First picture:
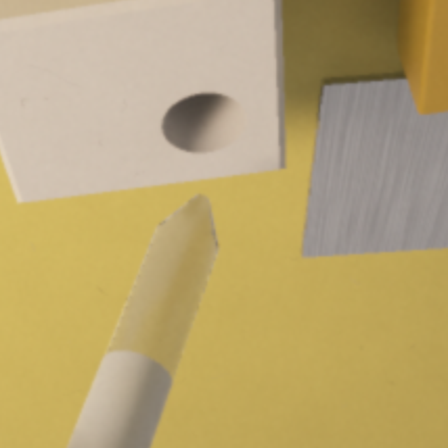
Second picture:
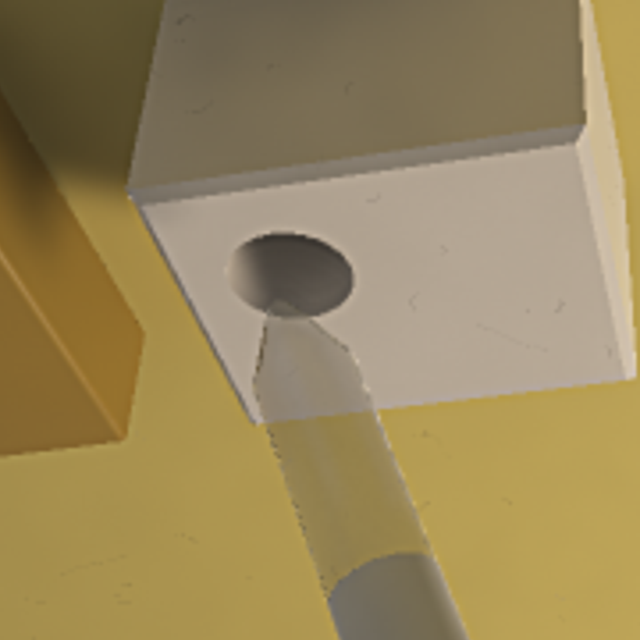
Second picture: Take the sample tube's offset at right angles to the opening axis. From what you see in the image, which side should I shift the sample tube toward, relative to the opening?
The right
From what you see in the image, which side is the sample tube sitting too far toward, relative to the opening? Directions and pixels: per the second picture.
The left
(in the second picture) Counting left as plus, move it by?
-1 mm
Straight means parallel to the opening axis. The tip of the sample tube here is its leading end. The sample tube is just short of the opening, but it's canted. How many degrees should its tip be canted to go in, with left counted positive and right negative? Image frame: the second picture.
-20°
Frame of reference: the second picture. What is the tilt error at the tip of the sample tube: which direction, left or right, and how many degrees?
Left, 20°
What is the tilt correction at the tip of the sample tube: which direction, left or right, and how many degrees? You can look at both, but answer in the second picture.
Right, 20°
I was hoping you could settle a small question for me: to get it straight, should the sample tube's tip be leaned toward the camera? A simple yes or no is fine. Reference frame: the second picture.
Yes
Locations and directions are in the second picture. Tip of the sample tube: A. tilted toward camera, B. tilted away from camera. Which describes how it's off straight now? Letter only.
B
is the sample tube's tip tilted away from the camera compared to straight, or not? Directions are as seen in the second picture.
yes
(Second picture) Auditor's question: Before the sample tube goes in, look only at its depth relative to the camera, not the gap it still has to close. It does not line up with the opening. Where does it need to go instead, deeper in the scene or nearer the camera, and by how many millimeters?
Deeper in the scene, 7 mm
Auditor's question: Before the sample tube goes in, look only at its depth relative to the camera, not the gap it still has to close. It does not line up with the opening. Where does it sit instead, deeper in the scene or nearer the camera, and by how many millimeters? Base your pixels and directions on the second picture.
Nearer the camera, 7 mm
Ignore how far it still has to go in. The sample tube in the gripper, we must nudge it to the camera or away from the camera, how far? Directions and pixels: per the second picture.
Away from the camera, 7 mm.
